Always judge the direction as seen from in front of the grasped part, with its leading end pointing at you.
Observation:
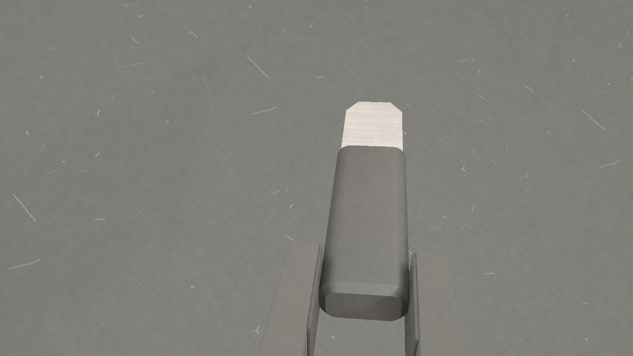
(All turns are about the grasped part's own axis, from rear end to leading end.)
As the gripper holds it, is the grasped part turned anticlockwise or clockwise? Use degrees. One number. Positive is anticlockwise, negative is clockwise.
-2
